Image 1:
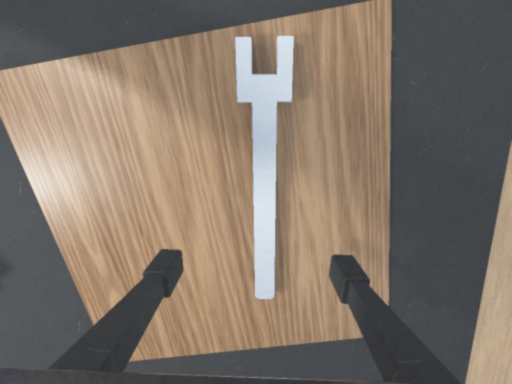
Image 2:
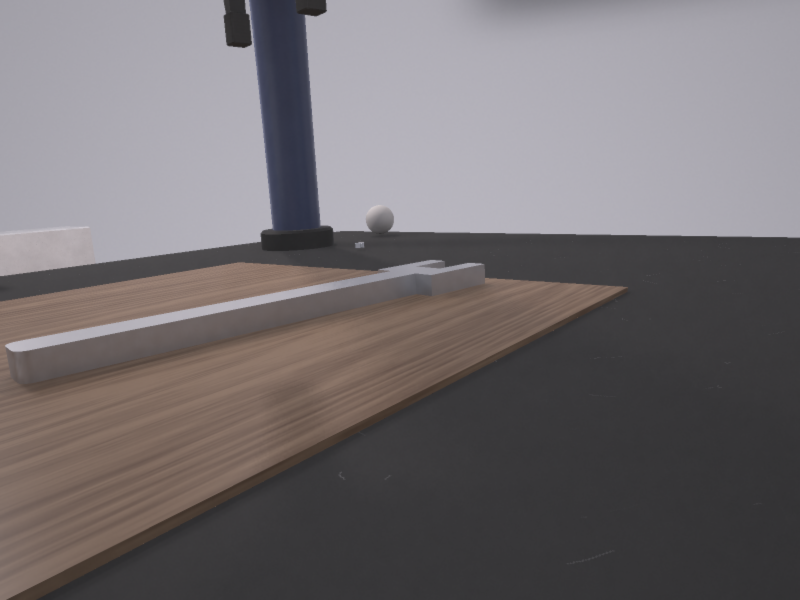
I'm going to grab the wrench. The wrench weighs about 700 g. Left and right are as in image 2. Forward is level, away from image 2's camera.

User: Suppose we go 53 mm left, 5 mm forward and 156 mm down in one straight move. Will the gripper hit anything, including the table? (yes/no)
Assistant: yes
